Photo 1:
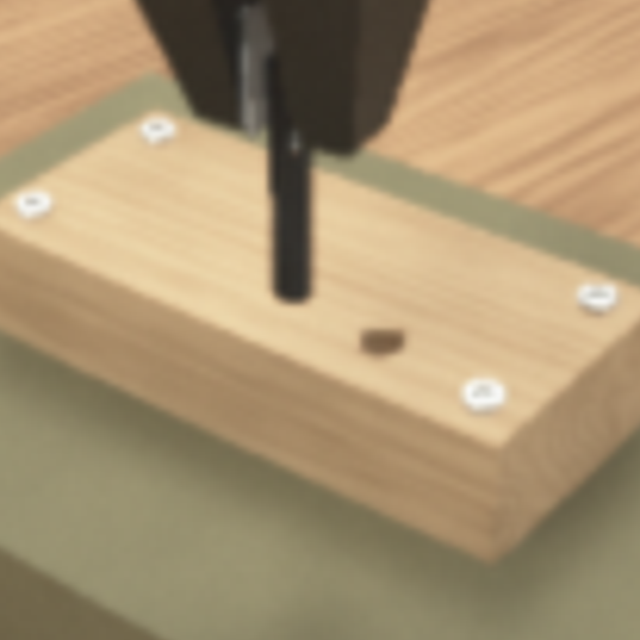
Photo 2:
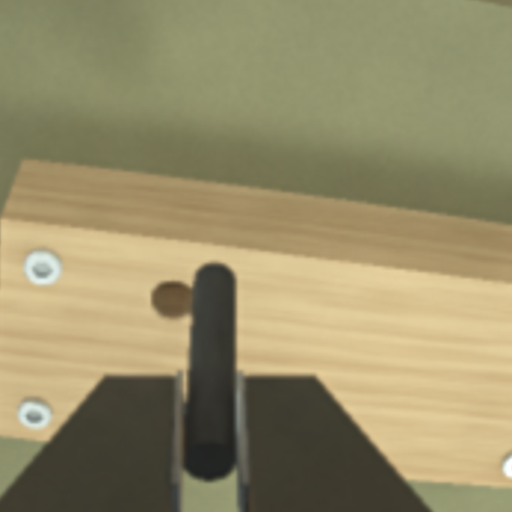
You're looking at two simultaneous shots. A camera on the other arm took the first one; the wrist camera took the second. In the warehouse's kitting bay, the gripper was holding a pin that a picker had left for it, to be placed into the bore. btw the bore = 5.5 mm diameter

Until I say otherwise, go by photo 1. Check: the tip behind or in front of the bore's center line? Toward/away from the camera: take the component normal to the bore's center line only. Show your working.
Photo 1: tip at [293, 292], bore at [380, 340]
Photo 2: tip at [214, 280], bore at [172, 300]
Let g be the gap along the axis, d the offset away from photo 1's camera, and s the offset to the right in photo 1
s ≈ -9.4 mm
In photo 1 it looks 5.4 mm out along the axis: 0.82 g + 0.57 d + 0.01 s = 5.4
In photo 2 it looks 4.3 mm across the axis (right is positive): 0.57 d - 0.82 s = 4.3
Solving: g = 10.9 mm, d = -6.0 mm
Final answer: in front

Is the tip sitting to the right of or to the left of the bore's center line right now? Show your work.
Tip at [293, 292], bore at [380, 340]
Gap along the axis ≈ 10.9 mm
Pushed straight in, it lands at [297, 374]
Its miss has a component of 84.6 px to the left
Scale that way ≈ 9.03 px/mm
Offset = 84.6 / 9.03 = 9.4 mm
Final answer: left
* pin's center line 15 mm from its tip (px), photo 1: [290, 172]
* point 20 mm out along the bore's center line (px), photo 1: [377, 187]
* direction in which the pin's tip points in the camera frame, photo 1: [0.03, 0.88, 0.48]
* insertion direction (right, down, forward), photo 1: [0.05, 0.88, 0.47]
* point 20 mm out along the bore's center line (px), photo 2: [167, 406]
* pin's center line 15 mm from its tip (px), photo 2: [212, 366]
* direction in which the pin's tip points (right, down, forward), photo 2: [0.02, -0.55, 0.84]
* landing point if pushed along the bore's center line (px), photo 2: [214, 230]
